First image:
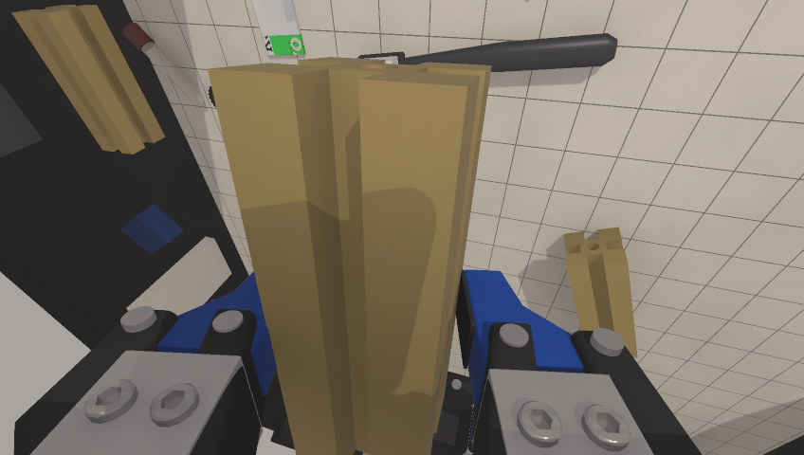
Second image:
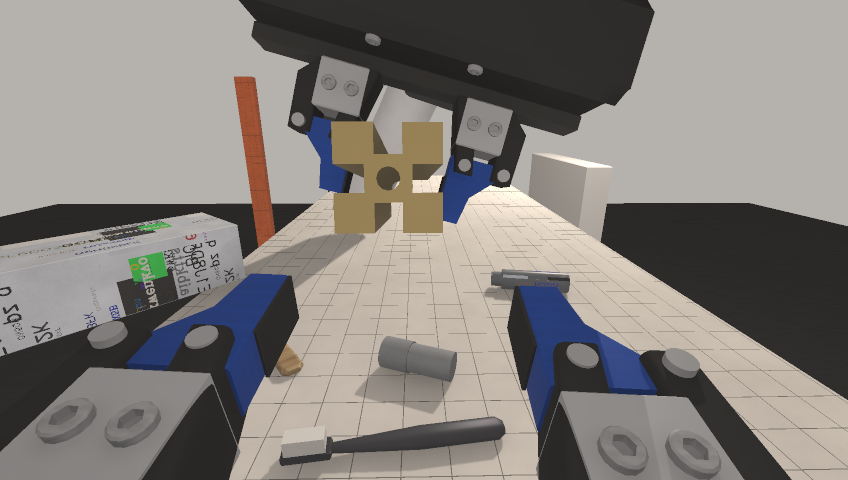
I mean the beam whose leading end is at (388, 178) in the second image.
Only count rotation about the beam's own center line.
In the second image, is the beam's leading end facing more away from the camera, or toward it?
toward
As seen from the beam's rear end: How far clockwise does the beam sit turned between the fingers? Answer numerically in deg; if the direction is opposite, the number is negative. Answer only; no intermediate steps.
15
